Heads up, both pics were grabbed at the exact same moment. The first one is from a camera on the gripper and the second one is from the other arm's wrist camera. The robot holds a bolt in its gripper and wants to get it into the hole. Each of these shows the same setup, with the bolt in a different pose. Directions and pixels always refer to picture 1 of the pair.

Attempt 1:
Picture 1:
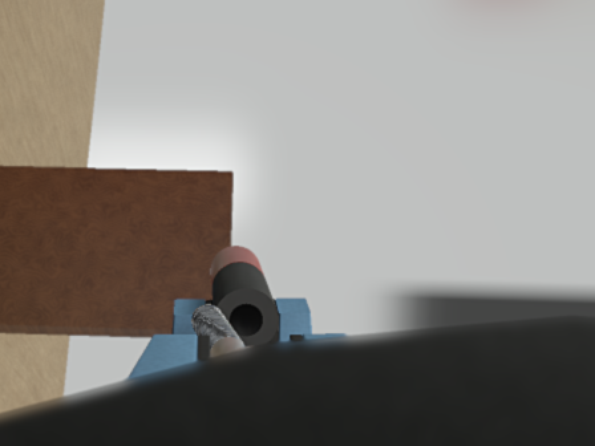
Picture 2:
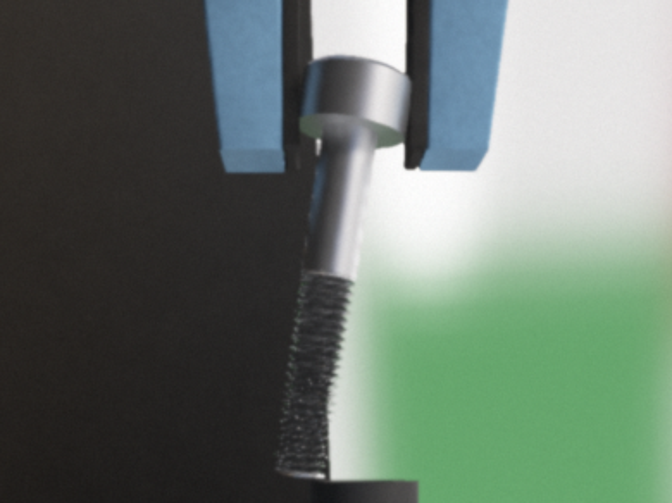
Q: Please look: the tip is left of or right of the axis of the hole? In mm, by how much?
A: Left, 7.2 mm
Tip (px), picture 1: [206, 319]
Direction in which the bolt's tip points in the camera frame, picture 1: [-0.15, -0.29, 0.95]

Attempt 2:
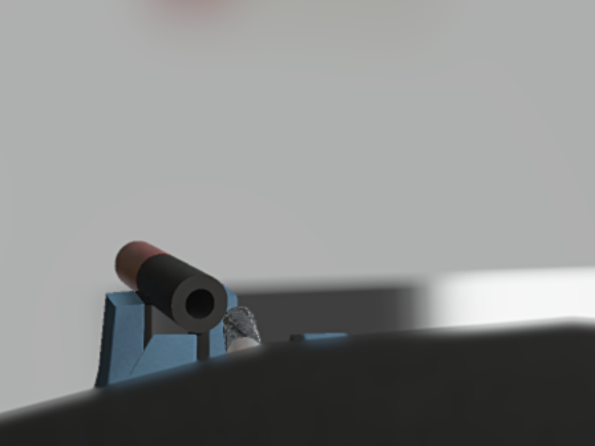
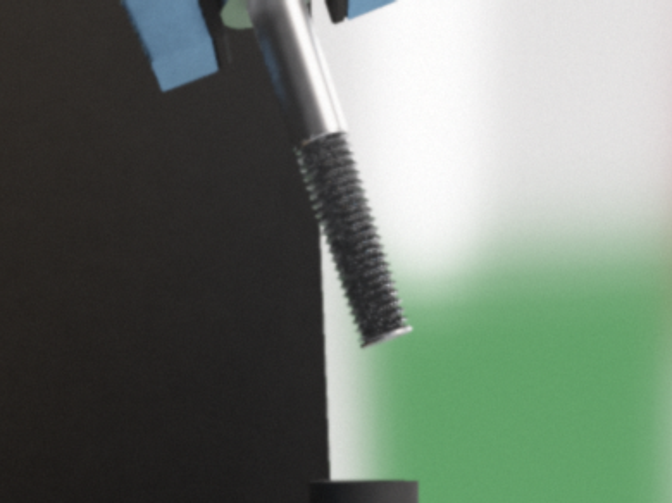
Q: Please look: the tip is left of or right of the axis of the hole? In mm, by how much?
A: Right, 2.2 mm
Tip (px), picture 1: [238, 321]
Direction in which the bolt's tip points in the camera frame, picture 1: [0.01, -0.28, 0.96]

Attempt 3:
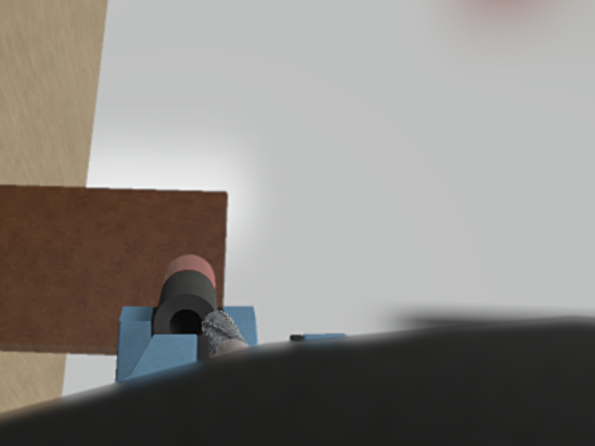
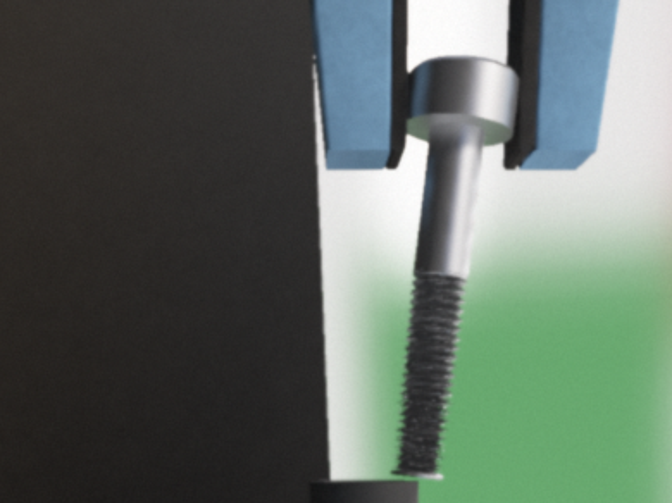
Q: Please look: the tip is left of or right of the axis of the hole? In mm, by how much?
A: Right, 5.7 mm
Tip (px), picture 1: [217, 326]
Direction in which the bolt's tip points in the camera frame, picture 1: [-0.10, -0.26, 0.96]

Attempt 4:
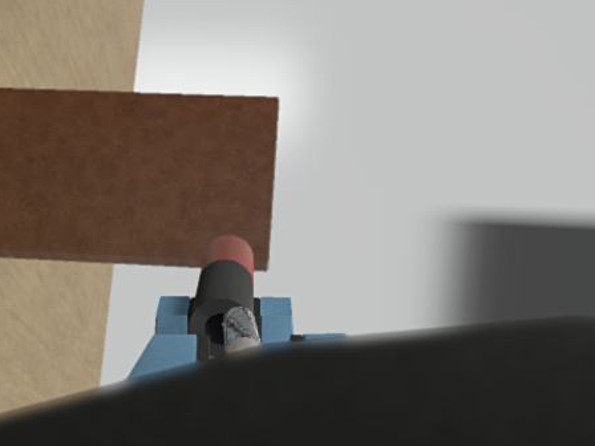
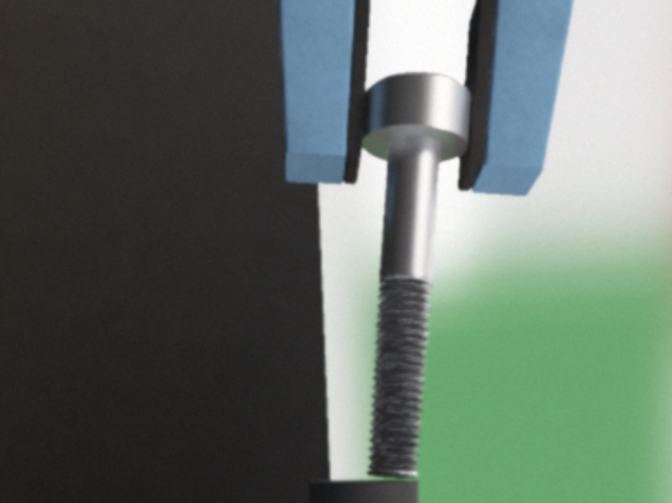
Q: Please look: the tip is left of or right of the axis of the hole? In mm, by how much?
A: Right, 3.1 mm
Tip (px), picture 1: [238, 321]
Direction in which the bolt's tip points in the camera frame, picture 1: [0.01, -0.28, 0.96]
